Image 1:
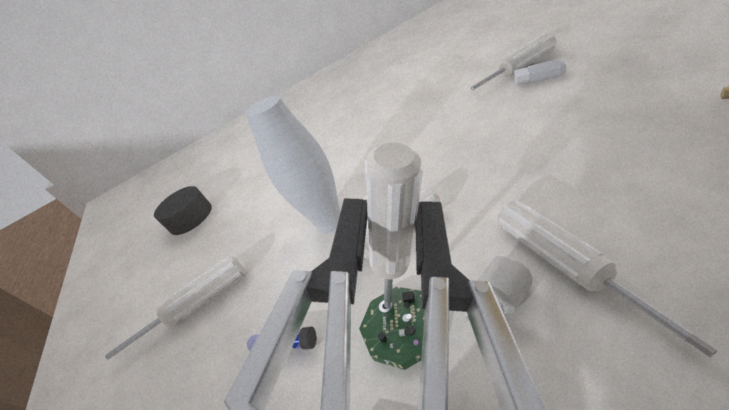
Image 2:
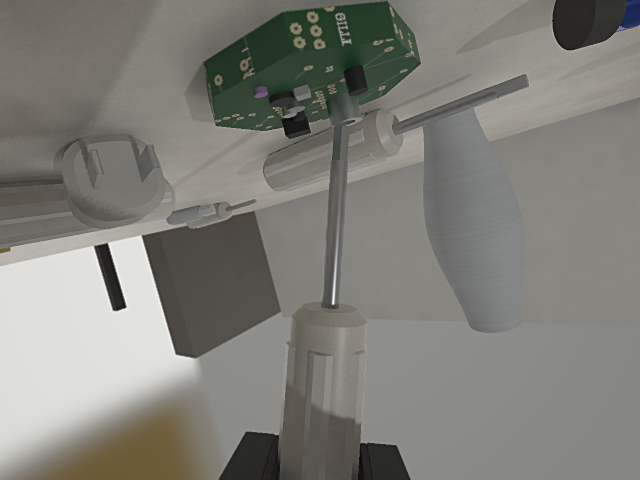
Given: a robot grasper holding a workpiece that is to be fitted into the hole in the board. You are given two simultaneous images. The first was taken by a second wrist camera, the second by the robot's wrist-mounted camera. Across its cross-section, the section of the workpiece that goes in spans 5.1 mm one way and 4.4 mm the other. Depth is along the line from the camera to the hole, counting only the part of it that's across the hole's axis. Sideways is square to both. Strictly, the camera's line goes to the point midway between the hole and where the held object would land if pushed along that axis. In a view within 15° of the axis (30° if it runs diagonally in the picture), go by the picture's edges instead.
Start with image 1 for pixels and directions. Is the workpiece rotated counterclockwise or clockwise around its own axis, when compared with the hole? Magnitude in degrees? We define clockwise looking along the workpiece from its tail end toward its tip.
Hard to tell from this view: somewhere between 30° clockwise and 2° counterclockwise. I'd look again from closer, or from another side.

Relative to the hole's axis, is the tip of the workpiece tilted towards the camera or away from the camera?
Away

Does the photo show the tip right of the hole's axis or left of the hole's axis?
Right

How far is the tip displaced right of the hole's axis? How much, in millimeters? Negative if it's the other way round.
2
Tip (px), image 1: (387, 305)
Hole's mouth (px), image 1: (385, 305)
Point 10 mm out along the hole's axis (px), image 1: (381, 297)
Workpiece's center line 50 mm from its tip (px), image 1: (389, 266)
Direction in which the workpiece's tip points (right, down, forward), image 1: [0.03, 0.66, 0.75]
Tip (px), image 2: (341, 127)
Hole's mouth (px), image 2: (347, 123)
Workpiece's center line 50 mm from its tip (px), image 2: (330, 301)
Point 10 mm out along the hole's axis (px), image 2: (355, 157)
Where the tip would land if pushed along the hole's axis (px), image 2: (341, 124)
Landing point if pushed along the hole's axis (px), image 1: (388, 305)
